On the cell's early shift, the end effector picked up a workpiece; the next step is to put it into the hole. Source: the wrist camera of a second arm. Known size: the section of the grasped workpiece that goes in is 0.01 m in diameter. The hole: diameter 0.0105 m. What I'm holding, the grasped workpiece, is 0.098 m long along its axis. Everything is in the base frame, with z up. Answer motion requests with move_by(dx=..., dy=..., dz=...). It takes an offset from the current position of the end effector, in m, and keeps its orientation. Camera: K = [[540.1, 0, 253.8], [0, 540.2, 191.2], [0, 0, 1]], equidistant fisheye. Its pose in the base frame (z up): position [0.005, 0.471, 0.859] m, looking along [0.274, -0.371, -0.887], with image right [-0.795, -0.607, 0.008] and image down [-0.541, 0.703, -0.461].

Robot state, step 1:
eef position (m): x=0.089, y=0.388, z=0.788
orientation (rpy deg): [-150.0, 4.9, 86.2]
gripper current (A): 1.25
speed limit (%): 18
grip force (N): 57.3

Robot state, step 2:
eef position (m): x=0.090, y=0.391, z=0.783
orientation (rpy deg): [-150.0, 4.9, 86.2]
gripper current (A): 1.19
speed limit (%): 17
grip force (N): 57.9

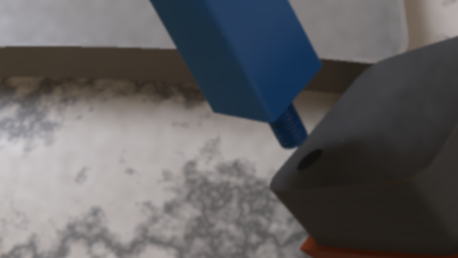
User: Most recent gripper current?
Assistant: 1.19 A
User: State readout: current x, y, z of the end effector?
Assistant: x=0.090, y=0.391, z=0.783
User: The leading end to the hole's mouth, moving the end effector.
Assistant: move_by(dx=-0.007, dy=0.000, dz=-0.005)
